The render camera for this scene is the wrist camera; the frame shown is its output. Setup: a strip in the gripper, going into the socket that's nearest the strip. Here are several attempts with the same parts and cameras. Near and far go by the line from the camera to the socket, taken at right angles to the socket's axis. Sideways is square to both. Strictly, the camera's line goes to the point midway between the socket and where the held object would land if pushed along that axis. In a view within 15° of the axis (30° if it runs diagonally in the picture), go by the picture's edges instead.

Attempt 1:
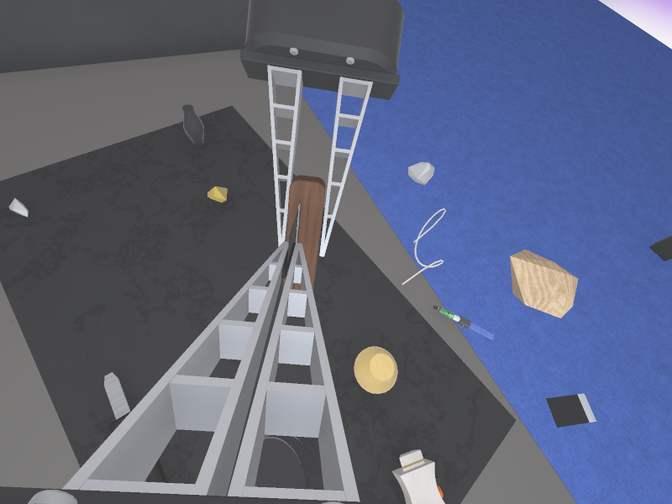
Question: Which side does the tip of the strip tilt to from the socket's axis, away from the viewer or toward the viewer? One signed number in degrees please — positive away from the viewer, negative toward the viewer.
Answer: 0
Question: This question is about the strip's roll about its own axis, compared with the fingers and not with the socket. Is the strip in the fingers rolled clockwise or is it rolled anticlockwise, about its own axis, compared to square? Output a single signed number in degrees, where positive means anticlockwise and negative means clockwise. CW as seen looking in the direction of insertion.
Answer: 0
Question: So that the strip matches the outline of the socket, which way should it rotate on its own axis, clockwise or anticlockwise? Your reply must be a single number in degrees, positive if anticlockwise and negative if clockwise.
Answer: 0
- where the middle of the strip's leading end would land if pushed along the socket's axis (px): (298, 224)

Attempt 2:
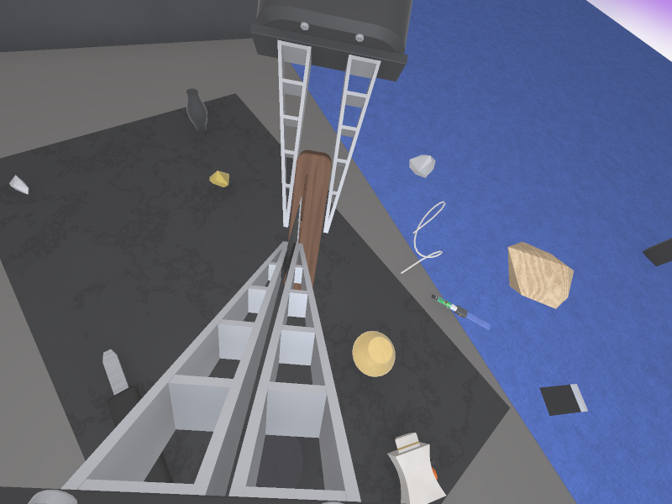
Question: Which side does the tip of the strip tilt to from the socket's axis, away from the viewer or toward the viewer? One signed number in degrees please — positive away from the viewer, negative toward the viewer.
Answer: -8
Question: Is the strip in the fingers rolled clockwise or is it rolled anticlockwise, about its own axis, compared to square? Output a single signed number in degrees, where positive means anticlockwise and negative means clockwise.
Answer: 0
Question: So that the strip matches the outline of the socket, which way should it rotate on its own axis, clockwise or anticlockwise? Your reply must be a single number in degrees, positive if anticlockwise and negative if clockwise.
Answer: -2
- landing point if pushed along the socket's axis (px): (301, 213)

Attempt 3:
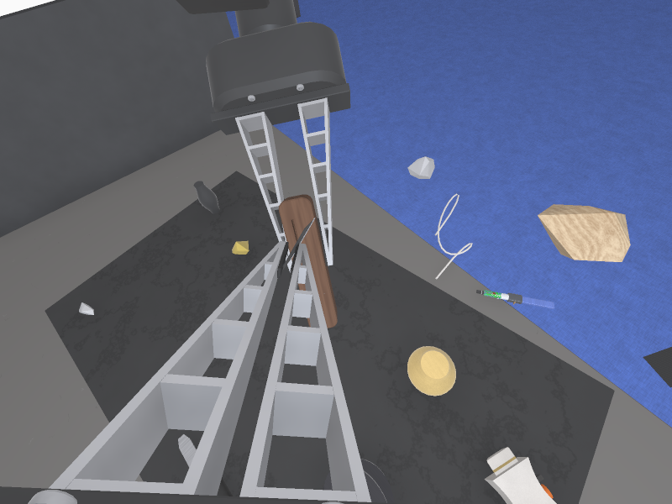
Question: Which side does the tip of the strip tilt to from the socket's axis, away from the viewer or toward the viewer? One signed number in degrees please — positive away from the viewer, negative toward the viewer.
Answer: 6
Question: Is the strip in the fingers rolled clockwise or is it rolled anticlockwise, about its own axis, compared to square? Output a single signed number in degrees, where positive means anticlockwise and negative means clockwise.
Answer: -24
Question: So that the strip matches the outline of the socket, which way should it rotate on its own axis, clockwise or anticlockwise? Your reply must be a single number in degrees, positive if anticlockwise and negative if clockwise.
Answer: 42
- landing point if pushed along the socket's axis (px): (304, 234)

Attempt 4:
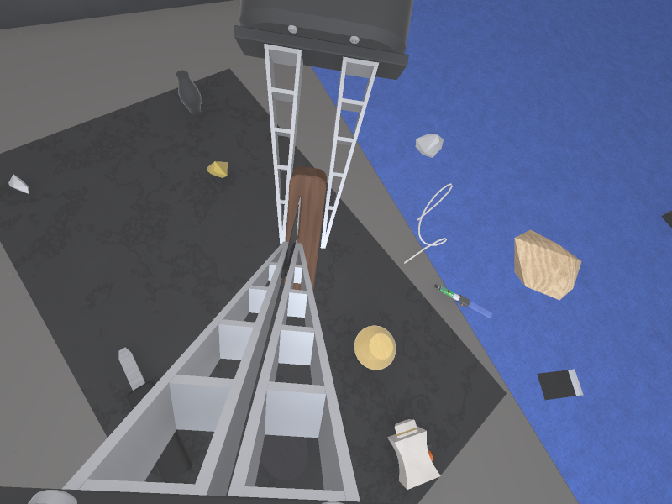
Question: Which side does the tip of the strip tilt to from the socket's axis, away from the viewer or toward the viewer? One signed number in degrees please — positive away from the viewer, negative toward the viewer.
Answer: 0
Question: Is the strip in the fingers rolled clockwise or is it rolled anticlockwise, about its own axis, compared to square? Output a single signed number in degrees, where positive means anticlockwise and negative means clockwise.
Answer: 0
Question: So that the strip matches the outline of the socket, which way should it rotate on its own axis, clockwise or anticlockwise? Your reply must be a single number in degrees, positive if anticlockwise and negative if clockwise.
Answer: 0
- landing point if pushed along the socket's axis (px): (298, 218)
